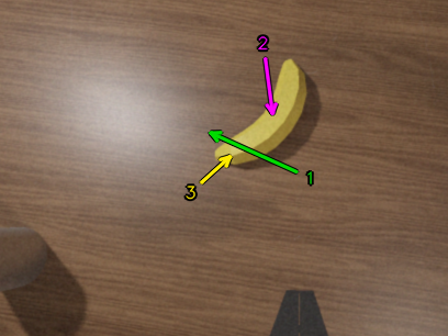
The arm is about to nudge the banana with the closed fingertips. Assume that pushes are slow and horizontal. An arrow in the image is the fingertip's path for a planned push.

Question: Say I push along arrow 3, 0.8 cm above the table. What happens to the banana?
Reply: It slides along with almost no turn.
